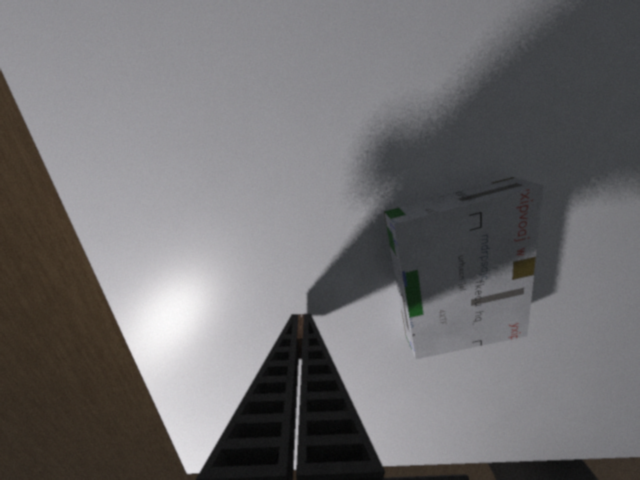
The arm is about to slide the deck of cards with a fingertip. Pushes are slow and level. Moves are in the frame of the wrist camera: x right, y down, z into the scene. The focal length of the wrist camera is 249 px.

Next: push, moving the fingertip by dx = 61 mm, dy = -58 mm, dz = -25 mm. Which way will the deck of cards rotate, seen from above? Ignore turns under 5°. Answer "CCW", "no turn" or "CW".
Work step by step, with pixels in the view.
The push goes from (301, 324) to (420, 225).
In the view, it goes mostly right.
The center of mass is at (459, 277).
The push's line passes above the center of mass.
Pushing right, above the center of mass, turns it clockwise.
Answer: CW
